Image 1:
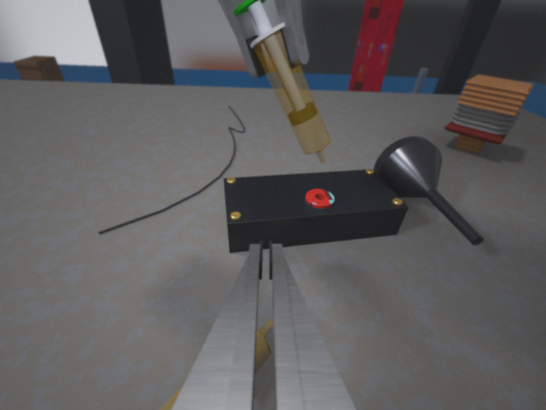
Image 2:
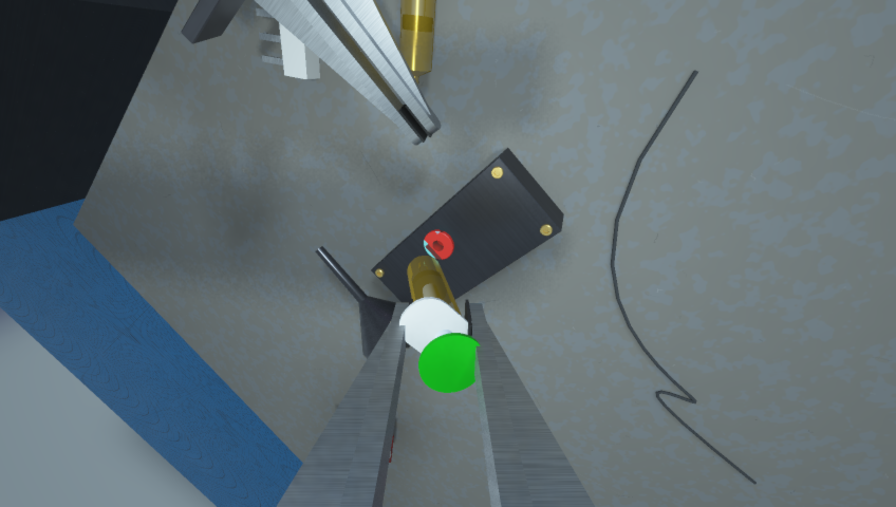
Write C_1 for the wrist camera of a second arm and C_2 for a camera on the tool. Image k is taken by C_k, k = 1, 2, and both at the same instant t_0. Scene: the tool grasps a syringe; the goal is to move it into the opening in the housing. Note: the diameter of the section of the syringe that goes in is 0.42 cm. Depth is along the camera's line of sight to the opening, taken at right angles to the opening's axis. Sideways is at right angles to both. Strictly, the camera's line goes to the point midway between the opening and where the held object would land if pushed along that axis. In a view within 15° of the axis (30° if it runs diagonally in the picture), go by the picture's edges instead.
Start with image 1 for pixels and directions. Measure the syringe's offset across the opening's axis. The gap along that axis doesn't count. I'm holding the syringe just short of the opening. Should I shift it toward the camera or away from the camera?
I should shift it away from the camera.
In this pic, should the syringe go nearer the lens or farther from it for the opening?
Farther
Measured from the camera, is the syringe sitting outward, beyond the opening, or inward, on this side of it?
Inward
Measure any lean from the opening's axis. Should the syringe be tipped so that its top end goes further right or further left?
right
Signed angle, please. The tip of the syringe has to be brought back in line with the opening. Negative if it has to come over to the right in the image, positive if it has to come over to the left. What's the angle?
31°
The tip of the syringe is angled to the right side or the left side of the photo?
It is angled to the right side.
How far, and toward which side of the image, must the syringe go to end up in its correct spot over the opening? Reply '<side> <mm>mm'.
right 1.4mm
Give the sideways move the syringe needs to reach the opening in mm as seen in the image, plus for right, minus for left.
+1.4 mm
